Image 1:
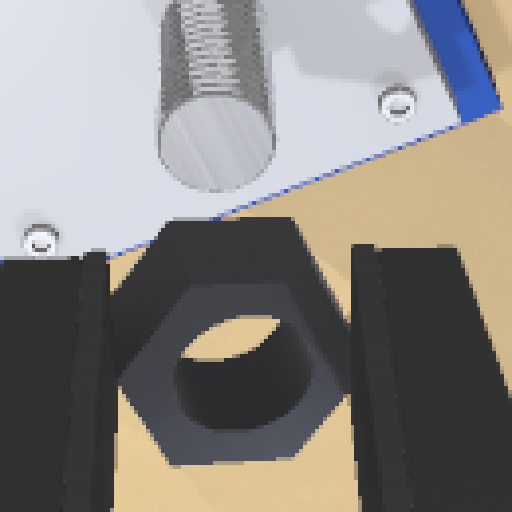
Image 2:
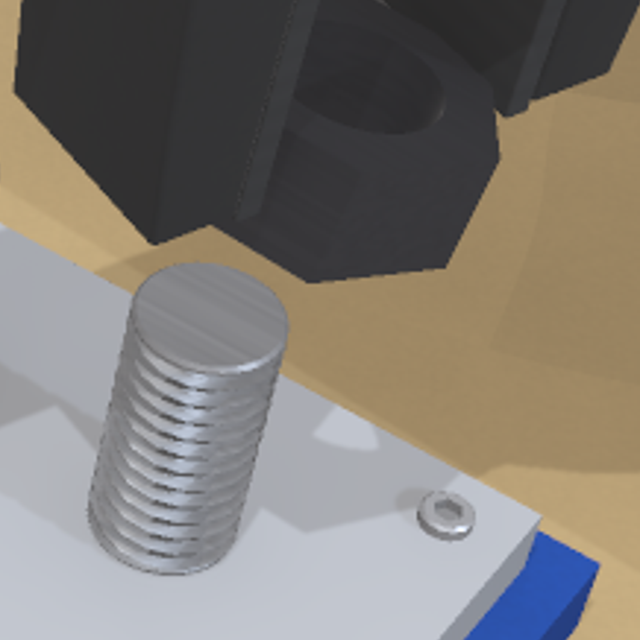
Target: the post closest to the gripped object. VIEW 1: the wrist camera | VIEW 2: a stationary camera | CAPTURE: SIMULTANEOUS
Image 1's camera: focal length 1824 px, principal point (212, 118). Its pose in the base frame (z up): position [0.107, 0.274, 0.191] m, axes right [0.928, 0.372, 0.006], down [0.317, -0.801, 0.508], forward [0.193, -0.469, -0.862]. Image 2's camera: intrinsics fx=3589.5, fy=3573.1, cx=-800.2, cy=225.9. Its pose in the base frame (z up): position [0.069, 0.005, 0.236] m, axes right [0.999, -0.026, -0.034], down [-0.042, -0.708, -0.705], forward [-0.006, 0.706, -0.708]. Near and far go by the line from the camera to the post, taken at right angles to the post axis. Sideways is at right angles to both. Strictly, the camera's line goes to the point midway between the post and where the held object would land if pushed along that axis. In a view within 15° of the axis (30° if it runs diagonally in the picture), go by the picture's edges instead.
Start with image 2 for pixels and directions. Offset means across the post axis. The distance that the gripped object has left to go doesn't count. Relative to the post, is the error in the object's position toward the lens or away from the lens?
Toward the lens
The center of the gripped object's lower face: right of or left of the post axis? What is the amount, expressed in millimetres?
Right, 4 mm
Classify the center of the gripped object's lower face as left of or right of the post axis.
Right
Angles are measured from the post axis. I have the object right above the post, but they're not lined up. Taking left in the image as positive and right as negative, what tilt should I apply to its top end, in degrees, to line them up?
8°
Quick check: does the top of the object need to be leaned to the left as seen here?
Yes.
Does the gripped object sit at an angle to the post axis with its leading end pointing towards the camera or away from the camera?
Towards
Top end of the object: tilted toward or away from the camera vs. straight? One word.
away
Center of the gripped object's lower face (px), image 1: (219, 305)
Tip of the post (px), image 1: (216, 144)
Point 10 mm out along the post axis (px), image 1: (217, 200)
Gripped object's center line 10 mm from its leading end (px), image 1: (243, 373)
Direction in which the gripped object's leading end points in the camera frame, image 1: [-0.20, -0.50, 0.84]
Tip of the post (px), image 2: (210, 314)
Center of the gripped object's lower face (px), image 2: (303, 188)
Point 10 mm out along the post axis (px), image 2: (233, 220)
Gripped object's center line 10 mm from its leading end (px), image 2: (354, 78)
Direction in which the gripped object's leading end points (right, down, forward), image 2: [-0.15, 0.75, 0.64]
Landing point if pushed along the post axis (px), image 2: (258, 365)
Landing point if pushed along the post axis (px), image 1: (217, 194)
